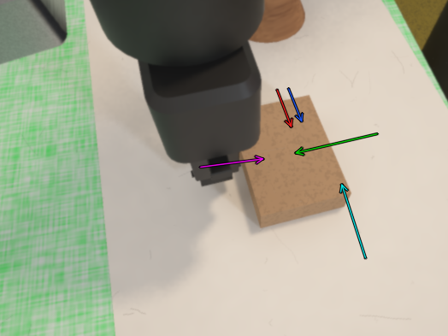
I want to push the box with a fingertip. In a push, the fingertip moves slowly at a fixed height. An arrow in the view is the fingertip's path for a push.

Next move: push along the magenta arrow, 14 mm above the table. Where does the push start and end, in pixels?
From [200, 167] to [262, 158]

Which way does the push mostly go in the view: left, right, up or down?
right

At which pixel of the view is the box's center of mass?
[285, 158]

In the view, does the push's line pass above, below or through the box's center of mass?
Through it

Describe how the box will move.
It slides along with almost no turn.
